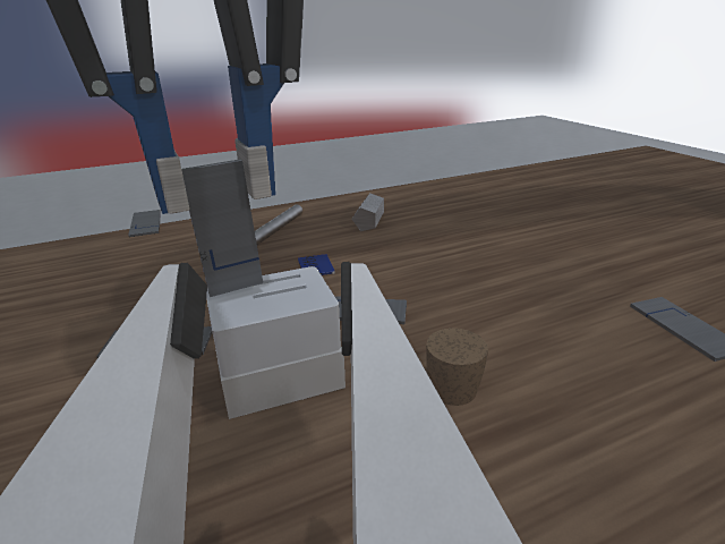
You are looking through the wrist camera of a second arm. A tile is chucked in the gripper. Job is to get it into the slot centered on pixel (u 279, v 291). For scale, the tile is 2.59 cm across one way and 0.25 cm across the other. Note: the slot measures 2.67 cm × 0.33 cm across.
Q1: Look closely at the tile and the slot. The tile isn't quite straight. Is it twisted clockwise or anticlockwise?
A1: anticlockwise

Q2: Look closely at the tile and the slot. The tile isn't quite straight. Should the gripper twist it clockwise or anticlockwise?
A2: clockwise

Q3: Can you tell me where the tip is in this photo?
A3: (236,289)

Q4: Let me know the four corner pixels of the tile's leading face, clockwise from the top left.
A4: (209,295), (262,281), (263,283), (210,297)

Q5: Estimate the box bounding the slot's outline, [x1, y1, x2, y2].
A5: [252, 284, 306, 298]

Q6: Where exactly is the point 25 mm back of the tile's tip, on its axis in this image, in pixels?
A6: (227,242)

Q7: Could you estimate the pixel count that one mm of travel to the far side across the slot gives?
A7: 1.0

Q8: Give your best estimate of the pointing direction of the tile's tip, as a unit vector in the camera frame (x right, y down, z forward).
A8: [0.05, 0.88, 0.48]

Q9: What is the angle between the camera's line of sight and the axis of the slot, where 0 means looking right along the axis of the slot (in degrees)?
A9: 60.5°

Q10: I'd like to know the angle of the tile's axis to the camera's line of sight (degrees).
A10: 61.4°

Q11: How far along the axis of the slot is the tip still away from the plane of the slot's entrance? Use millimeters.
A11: 5.4 mm

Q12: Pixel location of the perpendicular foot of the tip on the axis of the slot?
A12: (278,281)

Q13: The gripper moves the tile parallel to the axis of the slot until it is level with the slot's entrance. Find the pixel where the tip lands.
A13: (238,298)

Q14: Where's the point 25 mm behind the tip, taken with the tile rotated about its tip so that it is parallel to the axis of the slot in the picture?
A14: (228,241)
